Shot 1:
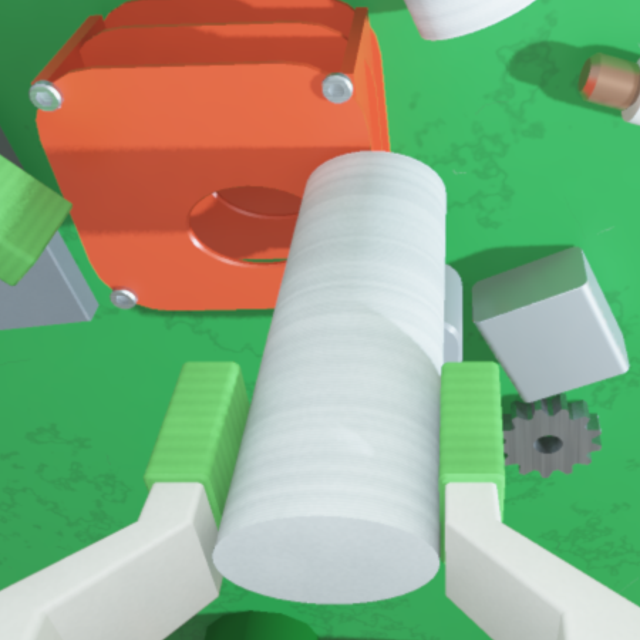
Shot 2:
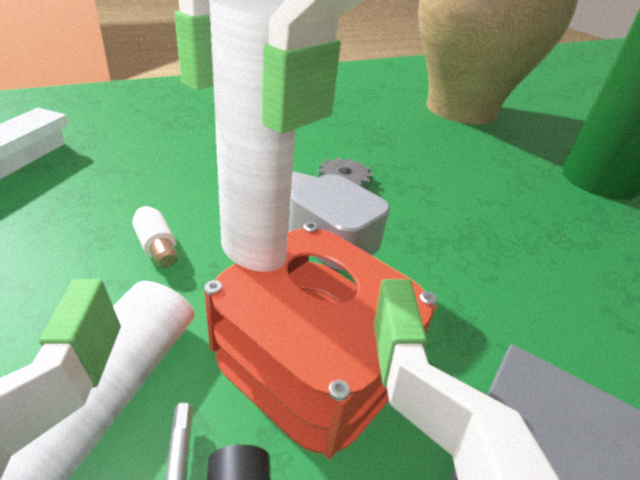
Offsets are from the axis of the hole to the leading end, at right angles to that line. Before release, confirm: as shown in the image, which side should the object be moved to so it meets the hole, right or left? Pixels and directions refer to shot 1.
Left
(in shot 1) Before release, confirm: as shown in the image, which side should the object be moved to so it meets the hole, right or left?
Left
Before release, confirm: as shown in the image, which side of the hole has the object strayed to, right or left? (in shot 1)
Right
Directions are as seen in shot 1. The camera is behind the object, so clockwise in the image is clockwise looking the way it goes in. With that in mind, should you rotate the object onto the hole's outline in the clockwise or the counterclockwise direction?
Rotate it in the counterclockwise direction.
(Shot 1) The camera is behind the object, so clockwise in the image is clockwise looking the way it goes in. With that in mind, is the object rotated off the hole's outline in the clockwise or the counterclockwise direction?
It's rotated off in the clockwise direction.
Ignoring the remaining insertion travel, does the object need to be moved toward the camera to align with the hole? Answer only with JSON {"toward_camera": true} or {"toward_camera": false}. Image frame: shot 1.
{"toward_camera": false}
